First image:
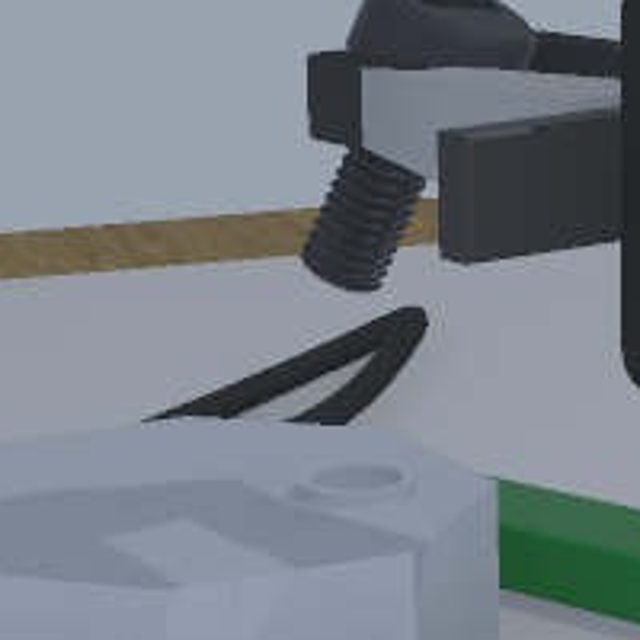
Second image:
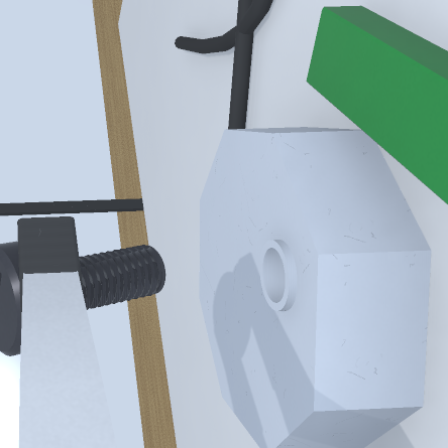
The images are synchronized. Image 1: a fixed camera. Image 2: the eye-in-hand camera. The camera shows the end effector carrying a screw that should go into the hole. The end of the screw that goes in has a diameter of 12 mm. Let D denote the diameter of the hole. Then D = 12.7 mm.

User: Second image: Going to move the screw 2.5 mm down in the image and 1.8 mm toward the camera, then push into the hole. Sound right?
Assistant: No. Tilt the screw's rear end 7.8 deg up in the image and 25.2 deg away from the camera, pivoting on its leading end. Then make that move, and slide it straight in.
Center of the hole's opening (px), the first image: (356,477)
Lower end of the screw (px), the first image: (339,272)
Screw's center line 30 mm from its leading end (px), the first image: (427,73)
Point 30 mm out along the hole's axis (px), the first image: (350,261)
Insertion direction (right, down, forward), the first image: [0.06, 0.96, 0.29]
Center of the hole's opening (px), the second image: (273,275)
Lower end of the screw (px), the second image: (150,269)
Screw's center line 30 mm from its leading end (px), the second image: (37,292)
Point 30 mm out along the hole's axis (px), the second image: (144,280)
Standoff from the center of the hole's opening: 28.0 mm
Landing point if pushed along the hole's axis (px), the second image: (269,264)
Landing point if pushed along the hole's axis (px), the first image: (345,472)
